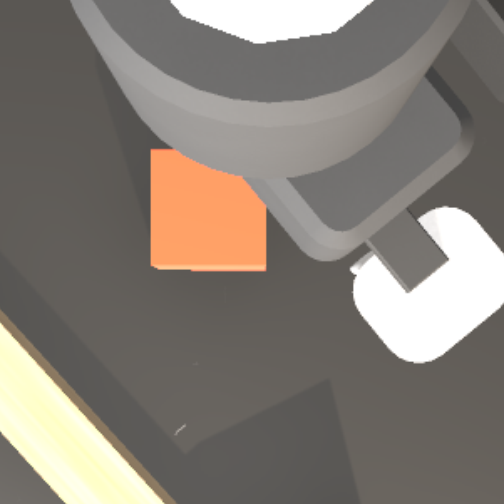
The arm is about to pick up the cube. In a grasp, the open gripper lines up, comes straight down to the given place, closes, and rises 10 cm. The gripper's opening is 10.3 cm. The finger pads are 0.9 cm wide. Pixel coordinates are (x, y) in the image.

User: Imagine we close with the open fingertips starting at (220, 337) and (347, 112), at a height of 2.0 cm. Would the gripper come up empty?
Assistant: Yes.
